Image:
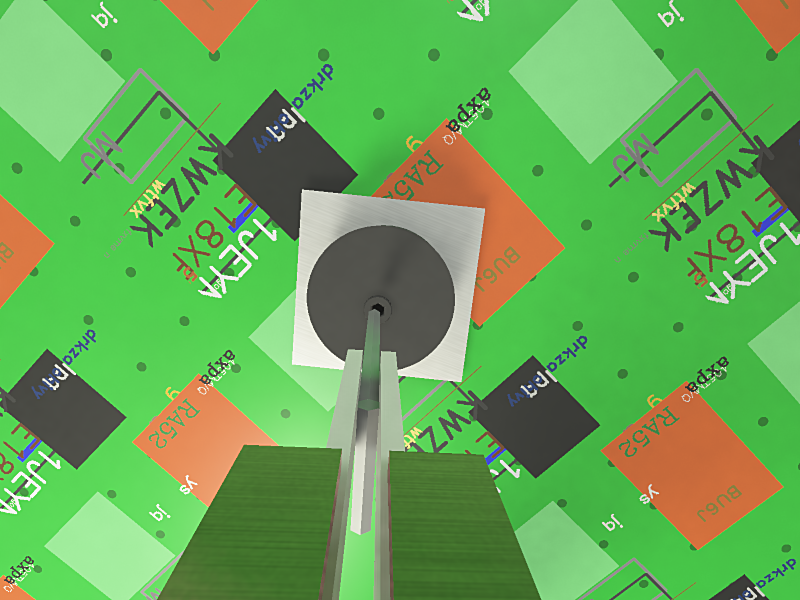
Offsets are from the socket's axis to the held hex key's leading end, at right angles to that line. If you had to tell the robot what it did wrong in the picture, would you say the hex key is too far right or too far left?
I'd say it's too far left.
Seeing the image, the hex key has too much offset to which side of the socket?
The left
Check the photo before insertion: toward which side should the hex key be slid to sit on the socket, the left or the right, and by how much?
The right, 0.7 mm
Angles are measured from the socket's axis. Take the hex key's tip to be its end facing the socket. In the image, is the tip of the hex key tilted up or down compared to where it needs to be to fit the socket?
up
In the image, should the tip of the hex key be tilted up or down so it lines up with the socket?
down
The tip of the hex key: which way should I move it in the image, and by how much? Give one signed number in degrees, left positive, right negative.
-4°
